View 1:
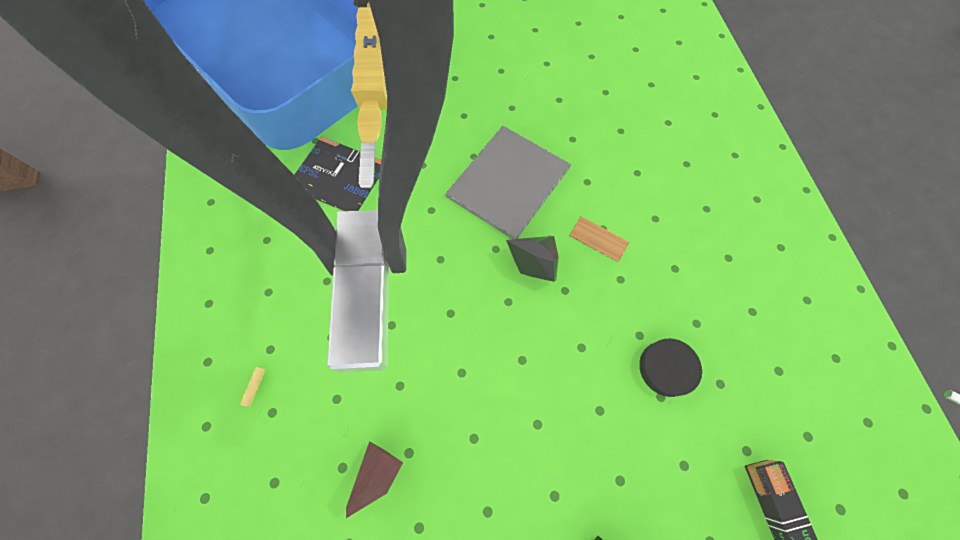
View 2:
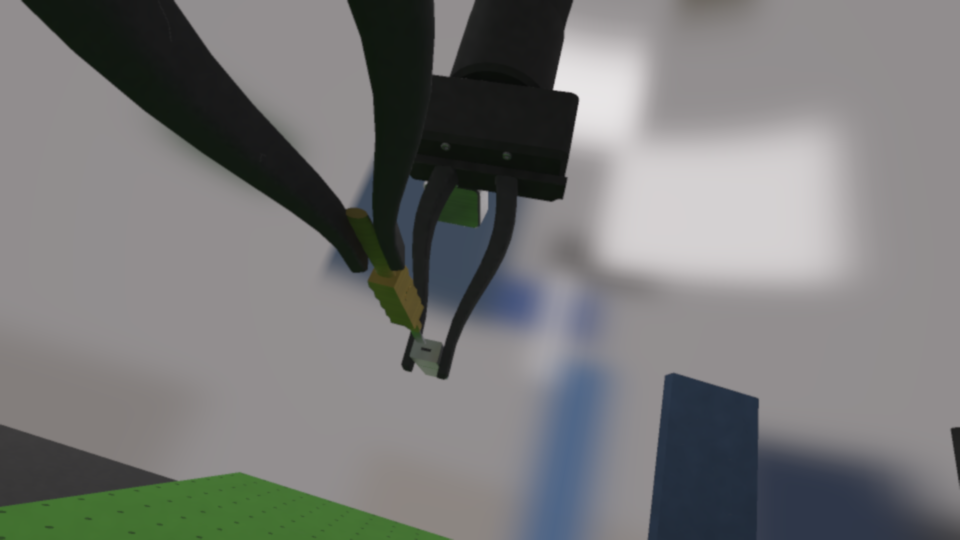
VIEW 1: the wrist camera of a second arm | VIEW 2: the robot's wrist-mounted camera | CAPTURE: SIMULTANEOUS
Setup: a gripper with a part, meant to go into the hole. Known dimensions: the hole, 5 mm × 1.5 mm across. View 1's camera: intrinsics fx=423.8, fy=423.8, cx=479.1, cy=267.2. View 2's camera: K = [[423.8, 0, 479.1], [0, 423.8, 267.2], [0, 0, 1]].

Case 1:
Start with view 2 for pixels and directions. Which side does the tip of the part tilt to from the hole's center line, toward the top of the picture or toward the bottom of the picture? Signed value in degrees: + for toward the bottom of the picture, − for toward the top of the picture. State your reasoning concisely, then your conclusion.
Tip at [421, 343]
50 mm back along its center line: [395, 291]
If it were straight, that would be at [396, 305]
The difference has a component of 14.3 px toward the top of the picture
At about 2.71 px/mm, that's 14.3 / 2.71 = 5.3 mm
Its back end leans asin(5.3 / 50) = 6° that way, so its tip points toward the bottom of the picture
Answer: 6

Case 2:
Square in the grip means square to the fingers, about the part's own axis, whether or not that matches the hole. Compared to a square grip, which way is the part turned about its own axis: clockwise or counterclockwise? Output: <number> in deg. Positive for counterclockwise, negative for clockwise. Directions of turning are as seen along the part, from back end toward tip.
-21

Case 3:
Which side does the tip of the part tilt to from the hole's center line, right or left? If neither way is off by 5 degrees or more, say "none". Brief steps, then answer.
Tip at [421, 343]
50 mm back along its center line: [395, 291]
If it were straight, that would be at [396, 305]
The difference has a component of 2.2 px left
At about 2.85 px/mm, that's 2.2 / 2.85 = 0.8 mm
Its back end leans asin(0.8 / 50) = 1° that way, so its tip points right
Answer: none

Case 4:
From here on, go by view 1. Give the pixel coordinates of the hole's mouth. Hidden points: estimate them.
[364, 218]

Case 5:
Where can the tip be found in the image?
[365, 187]

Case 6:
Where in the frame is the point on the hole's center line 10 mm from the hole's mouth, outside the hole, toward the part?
[365, 189]

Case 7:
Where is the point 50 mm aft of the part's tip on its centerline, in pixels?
[374, 51]

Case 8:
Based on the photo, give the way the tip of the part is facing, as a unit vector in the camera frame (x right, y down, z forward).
[0.01, 0.97, -0.26]

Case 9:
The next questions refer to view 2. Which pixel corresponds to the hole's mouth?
[425, 349]

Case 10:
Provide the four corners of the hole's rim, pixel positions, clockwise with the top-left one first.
[421, 347], [431, 349], [430, 352], [420, 350]

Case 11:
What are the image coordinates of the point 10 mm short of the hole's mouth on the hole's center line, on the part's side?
[422, 344]

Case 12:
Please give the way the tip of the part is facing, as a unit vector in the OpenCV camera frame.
[0.07, 0.51, 0.85]

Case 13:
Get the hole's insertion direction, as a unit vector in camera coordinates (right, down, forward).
[0.05, 0.42, 0.91]

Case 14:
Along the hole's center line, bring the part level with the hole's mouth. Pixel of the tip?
[425, 349]

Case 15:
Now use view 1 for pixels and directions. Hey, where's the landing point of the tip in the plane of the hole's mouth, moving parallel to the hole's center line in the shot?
[364, 218]

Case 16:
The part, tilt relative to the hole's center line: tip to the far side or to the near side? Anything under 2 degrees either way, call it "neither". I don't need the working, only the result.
Far side
